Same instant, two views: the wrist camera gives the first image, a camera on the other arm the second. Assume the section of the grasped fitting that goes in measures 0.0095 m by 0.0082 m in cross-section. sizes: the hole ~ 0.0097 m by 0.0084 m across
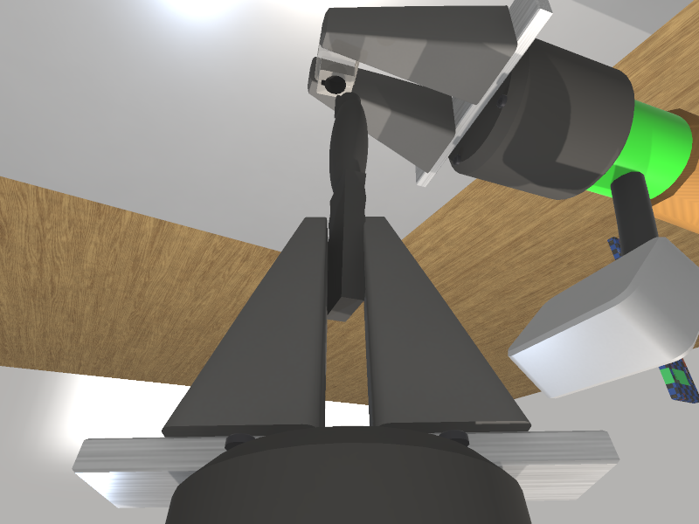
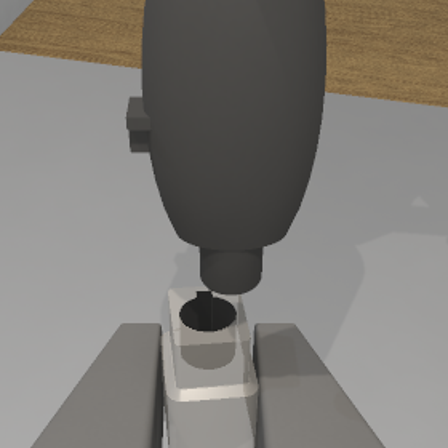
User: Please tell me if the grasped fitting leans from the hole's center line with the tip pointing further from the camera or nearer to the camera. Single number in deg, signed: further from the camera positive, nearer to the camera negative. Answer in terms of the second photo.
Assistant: 1
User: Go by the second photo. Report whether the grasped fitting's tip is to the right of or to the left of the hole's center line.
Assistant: right
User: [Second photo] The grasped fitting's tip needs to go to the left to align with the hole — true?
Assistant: yes
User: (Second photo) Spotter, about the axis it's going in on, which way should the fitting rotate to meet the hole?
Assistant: Counterclockwise
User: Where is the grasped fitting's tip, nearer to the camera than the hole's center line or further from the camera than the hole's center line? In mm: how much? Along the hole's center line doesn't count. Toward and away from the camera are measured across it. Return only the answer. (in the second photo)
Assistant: nearer, 5.3 mm
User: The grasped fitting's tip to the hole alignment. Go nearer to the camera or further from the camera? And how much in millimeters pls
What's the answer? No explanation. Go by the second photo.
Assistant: further, 5.3 mm
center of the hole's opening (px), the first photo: (335, 85)
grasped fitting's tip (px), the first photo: (349, 100)
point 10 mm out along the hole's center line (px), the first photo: (333, 102)
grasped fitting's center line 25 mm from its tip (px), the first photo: (348, 149)
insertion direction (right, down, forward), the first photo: [0.04, -0.86, 0.51]
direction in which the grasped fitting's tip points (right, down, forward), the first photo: [0.02, -0.87, 0.50]
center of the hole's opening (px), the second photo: (208, 313)
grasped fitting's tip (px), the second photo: (230, 277)
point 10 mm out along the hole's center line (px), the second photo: (208, 256)
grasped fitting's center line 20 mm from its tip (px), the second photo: (232, 136)
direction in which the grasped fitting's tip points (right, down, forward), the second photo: [0.01, 0.71, 0.70]
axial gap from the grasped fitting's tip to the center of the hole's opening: 10.4 mm
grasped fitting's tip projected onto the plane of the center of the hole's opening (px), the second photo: (229, 337)
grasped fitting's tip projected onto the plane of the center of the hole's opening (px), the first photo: (350, 82)
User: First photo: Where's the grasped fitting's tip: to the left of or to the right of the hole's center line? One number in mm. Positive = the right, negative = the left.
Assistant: 5.9
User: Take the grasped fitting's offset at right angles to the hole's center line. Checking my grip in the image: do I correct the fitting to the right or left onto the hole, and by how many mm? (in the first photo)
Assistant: Left, 5.9 mm
